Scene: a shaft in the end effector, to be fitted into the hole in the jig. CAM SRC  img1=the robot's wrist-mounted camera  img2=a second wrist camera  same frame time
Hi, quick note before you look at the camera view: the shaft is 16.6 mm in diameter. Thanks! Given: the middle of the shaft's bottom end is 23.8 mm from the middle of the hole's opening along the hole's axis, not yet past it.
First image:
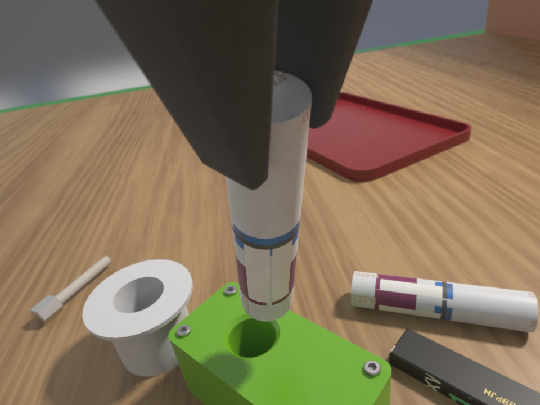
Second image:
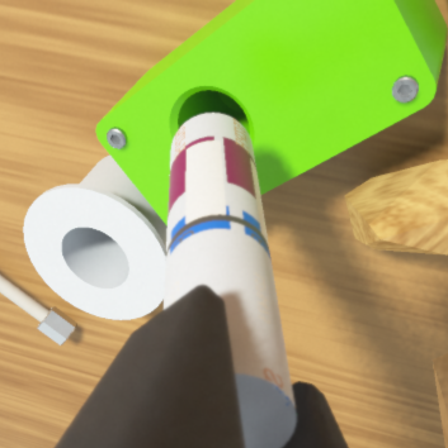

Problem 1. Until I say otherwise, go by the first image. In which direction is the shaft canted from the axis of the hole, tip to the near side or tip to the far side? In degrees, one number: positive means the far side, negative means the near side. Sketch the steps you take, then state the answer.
If it were straight, the shaft would be seen about 46° from end-on
It's seen about 27° from end-on
Its rear end leans 46 - 27 = 19° to the near side, so its tip points to the far side
Answer: 19
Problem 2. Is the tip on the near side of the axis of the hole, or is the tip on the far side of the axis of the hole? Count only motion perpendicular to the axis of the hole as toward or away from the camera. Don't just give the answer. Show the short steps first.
The first image: tip at (266, 296), hole at (251, 333)
The second image: tip at (211, 154), hole at (211, 131)
Let g be the gap along the axis, d the offset away from the first image's camera, and s the offset to the right in the first image
s ≈ 7.6 mm
In the first image it looks 9.8 mm out along the axis: 0.66 g + 0.75 d - 0.03 s = 9.8
In the second image it looks 2.7 mm across the axis (right is positive): -0.86 d - 0.52 s = 2.7
Solving: g = 24.0 mm, d = -7.7 mm
Answer: near side
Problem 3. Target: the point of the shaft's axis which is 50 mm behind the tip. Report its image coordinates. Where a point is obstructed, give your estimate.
(265, 190)
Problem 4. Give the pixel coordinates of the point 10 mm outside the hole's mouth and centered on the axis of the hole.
(247, 314)
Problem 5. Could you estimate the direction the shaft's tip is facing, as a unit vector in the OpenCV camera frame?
[0.00, 0.66, 0.75]
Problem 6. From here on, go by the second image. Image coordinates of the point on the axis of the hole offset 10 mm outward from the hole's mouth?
(197, 150)
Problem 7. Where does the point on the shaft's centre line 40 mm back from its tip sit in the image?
(218, 264)
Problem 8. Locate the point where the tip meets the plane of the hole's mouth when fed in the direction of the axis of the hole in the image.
(244, 104)
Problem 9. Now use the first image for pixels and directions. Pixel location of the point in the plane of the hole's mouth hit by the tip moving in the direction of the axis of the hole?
(275, 345)
